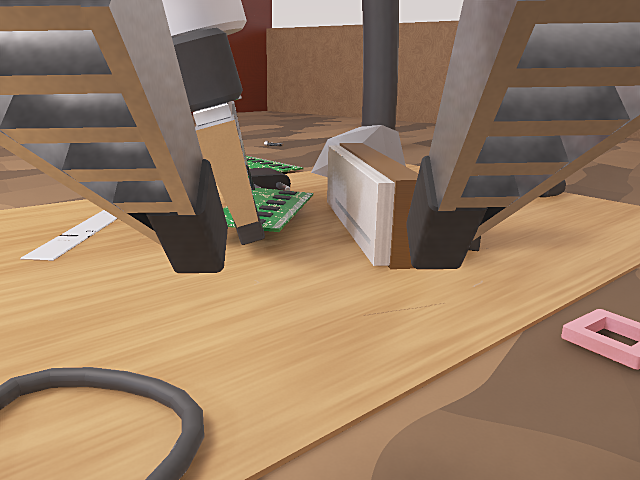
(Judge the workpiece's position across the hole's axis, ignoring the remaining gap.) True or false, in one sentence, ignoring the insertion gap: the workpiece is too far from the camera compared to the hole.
True, it is too far from the camera.
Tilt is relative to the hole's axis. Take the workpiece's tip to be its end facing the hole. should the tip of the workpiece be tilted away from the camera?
yes
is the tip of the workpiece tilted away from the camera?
no
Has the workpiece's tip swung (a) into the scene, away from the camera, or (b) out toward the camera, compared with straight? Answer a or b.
b
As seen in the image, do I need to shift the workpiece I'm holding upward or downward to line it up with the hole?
downward
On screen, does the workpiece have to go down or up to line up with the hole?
Down
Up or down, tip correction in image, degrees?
Up 7°
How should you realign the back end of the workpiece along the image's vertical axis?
Tilt it down
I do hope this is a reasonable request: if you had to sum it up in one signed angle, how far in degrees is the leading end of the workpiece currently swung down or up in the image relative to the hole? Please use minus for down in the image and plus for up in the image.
-7°
